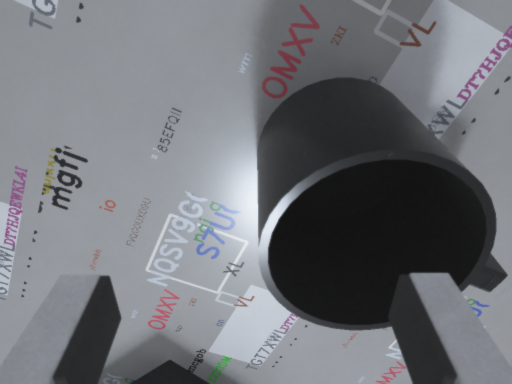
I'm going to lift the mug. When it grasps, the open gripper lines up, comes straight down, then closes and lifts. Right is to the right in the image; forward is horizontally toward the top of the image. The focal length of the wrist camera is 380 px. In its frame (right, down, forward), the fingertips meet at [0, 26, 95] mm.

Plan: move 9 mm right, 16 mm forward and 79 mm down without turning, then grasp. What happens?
A finger hits the mug on the way in.

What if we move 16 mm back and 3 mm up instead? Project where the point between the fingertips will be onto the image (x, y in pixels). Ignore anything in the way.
[255, 347]
